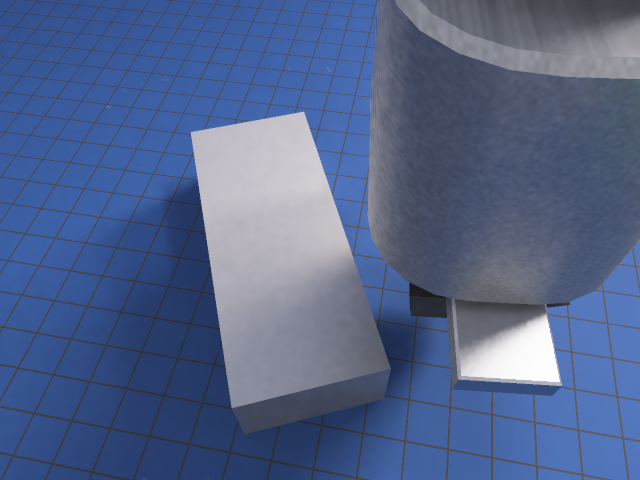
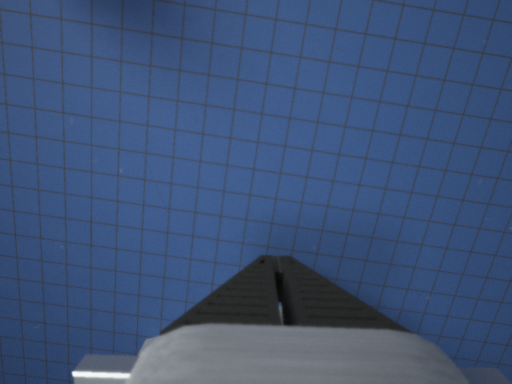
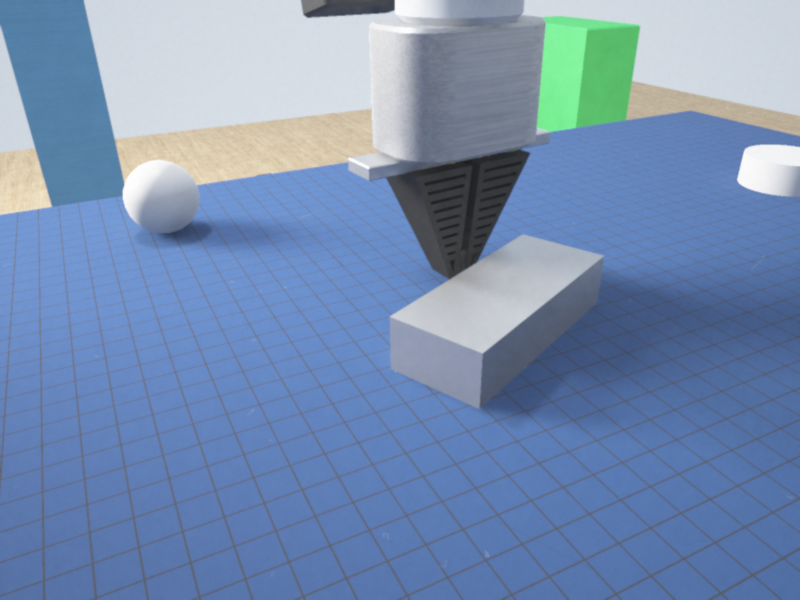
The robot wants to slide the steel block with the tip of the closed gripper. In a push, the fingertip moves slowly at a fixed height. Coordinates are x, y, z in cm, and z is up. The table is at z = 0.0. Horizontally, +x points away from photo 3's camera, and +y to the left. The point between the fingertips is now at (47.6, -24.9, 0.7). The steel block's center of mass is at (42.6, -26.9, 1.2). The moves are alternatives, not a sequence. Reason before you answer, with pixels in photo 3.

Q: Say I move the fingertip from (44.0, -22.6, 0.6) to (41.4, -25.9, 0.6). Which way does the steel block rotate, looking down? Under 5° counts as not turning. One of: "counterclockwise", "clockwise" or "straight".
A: Center of mass: (504, 308)
Path: (404, 306) to (483, 336)
Looking along the push, its line passes 1.6 cm right of the center of mass.
Pushing on the right turns it counterclockwise.
Answer: counterclockwise

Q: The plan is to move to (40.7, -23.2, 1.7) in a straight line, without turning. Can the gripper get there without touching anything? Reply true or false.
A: Path of the gripper's tip: (451, 271) to (422, 322)
Height above the table: 0.7 cm to 1.7 cm
After 2.8 cm, a finger hits the steel block at (477, 262).
Answer: false

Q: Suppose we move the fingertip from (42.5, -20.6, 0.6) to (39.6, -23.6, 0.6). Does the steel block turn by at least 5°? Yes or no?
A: Center of mass: (504, 308)
Path: (359, 324) to (430, 362)
Looking along the push, its line passes 4.5 cm right of the center of mass.
Pushing on the right turns it counterclockwise.
Answer: Yes
